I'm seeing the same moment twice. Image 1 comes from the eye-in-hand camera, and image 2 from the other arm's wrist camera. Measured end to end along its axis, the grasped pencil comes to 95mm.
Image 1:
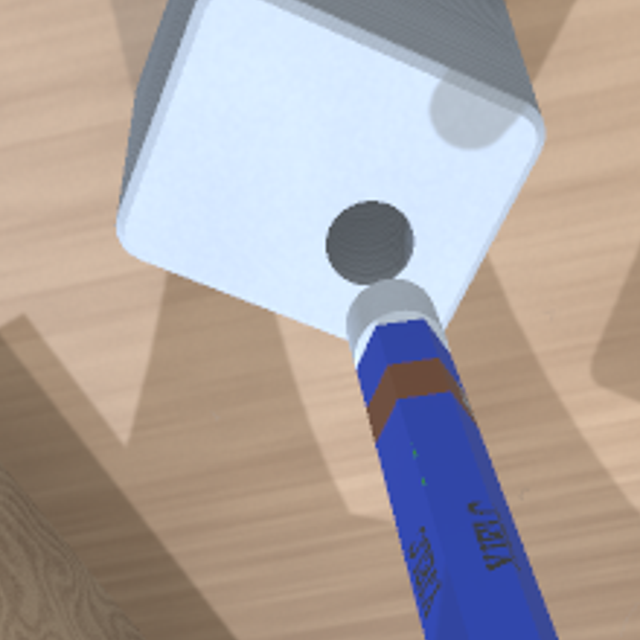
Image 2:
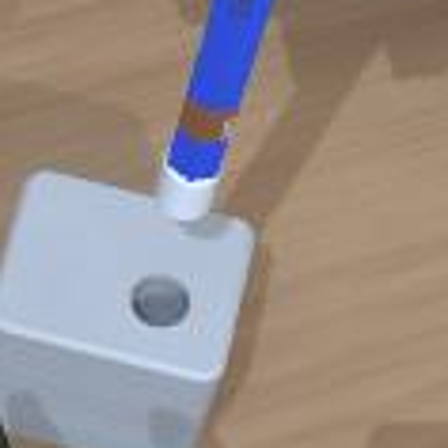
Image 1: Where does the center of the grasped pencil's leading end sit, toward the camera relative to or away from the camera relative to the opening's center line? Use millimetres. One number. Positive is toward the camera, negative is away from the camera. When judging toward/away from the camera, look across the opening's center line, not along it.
3.5

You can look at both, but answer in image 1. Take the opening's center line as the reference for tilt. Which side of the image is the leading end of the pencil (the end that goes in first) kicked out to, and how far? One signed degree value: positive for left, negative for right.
4°

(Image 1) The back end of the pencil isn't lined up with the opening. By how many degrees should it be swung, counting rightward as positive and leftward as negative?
-4°

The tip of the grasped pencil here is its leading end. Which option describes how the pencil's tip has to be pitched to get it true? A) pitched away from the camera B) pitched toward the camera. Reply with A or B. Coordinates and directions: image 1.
B

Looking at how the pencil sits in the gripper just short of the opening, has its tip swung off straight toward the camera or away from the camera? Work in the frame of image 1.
Its tip has swung 5° away from the camera.
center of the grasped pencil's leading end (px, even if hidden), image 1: (389, 319)
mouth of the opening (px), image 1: (369, 244)
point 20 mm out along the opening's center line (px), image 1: (380, 339)
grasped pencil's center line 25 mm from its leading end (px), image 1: (428, 440)
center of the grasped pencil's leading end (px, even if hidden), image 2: (181, 201)
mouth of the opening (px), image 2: (160, 300)
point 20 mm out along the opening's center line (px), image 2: (179, 234)
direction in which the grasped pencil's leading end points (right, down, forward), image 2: [-0.06, 0.54, 0.84]
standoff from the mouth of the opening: 23.0 mm
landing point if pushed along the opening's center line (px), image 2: (159, 279)
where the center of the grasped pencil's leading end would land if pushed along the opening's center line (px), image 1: (376, 209)
